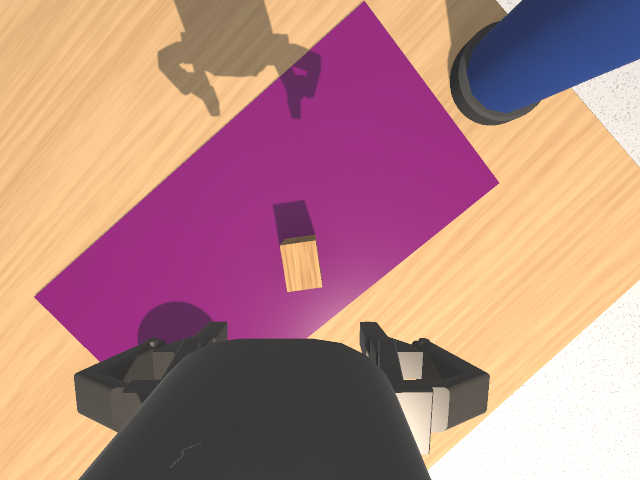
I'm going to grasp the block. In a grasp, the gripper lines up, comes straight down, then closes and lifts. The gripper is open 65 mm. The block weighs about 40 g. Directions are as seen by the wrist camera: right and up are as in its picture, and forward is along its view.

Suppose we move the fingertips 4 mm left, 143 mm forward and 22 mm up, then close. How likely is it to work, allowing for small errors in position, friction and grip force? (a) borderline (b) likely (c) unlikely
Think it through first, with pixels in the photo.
Open fingertips: (267, 264) and (335, 264)
Their height above the table: 35 mm
Way in: clear.
The fingers overlap it by 11 mm from their tips.
Width at the pads: 34 mm
Once gripped, the pads press on it about 10° from head-on.
Weight: about 40 g
Center of mass: (302, 261), 1 mm horizontally from the middle of where it's gripped
The pads can hold that.
Answer: b
